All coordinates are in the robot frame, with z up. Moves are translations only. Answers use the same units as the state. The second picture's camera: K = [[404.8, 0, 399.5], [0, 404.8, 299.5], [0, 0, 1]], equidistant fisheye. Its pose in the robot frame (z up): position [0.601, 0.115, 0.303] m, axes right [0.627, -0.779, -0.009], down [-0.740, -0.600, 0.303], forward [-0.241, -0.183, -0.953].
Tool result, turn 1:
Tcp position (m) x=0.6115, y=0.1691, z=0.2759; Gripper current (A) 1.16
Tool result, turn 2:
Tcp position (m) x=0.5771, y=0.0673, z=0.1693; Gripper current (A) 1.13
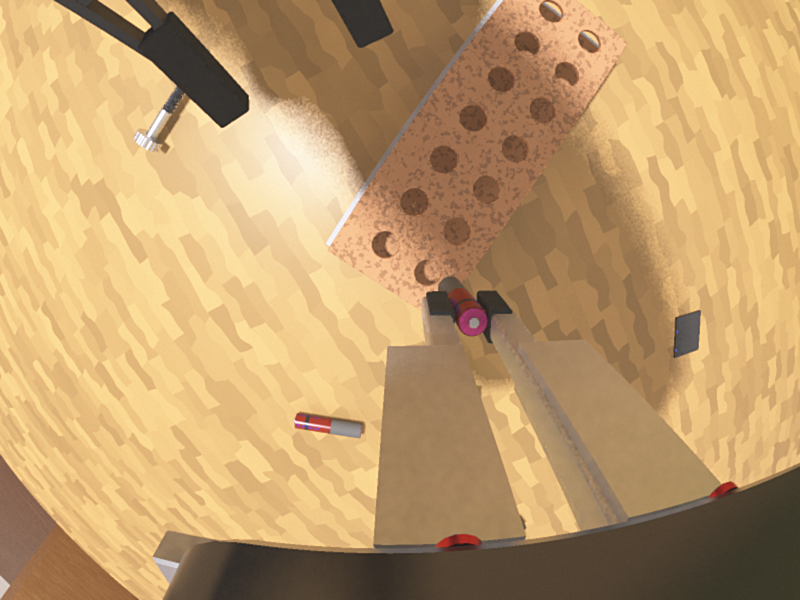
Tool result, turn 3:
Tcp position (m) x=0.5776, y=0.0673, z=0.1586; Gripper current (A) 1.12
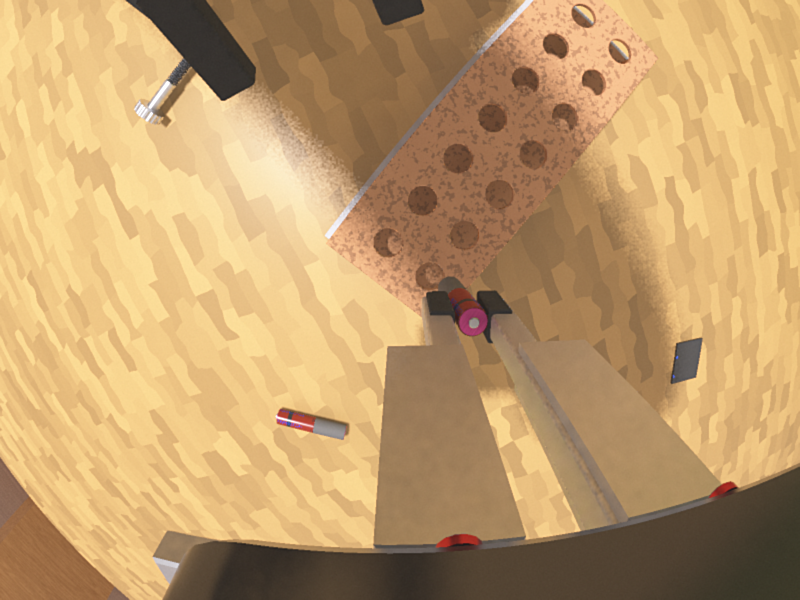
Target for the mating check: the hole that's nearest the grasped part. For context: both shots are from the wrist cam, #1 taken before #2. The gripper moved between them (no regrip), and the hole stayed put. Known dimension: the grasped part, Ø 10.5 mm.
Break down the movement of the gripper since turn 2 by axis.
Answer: x=0.0005, y=0.0000, z=-0.0107
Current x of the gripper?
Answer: 0.5776
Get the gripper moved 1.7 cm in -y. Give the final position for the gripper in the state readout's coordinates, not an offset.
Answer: x=0.5776, y=0.0503, z=0.1586
